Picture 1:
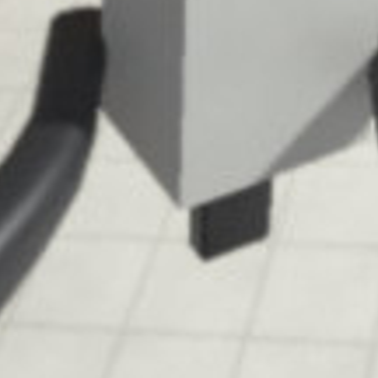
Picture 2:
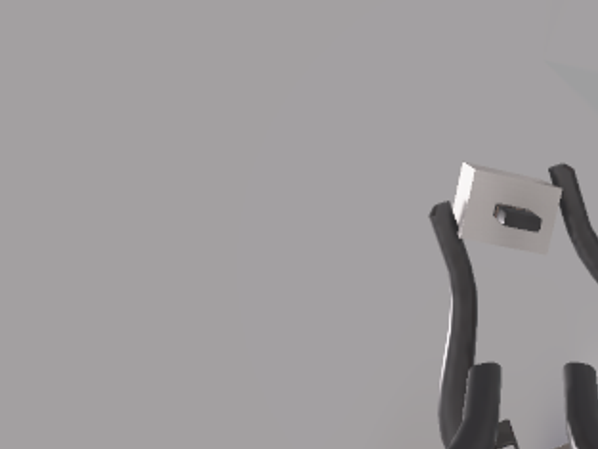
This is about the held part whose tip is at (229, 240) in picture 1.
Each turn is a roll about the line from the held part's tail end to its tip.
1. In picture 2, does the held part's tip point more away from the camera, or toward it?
toward

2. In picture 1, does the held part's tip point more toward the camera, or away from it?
away

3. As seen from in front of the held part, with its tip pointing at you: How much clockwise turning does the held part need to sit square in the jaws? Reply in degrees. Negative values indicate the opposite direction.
-31

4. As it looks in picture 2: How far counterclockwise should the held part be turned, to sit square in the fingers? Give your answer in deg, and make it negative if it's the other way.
+31
